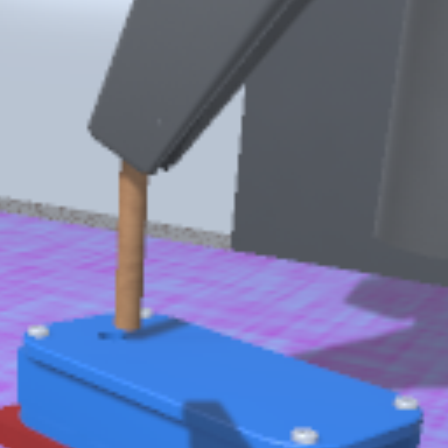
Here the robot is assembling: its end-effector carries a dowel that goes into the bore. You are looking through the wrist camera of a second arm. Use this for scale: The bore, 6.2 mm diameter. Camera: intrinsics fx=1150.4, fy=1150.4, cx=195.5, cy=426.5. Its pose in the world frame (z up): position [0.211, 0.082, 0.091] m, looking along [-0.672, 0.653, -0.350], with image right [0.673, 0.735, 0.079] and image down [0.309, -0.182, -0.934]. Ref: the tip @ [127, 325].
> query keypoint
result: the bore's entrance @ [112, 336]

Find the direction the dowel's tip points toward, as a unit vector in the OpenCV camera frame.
[-0.06, 0.90, 0.44]
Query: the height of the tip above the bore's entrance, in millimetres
2.8
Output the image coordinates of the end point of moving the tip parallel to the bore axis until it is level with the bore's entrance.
[127, 338]
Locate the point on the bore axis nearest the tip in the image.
[112, 323]
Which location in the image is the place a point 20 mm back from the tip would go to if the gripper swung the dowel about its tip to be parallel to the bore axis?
[133, 229]
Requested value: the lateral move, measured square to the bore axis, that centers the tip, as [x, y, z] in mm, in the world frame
[-2.8, -1.7, 0.0]
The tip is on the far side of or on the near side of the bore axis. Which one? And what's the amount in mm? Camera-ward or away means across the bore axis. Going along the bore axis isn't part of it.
Can't tell exactly from this view: somewhere between 3.0 mm to the near side and 8.0 mm to the far side. I'd look again from closer, or from another side.
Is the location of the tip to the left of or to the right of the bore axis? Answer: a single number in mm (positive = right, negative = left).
3.1
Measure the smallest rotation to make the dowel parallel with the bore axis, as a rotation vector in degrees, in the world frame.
[-4, -3, 0]
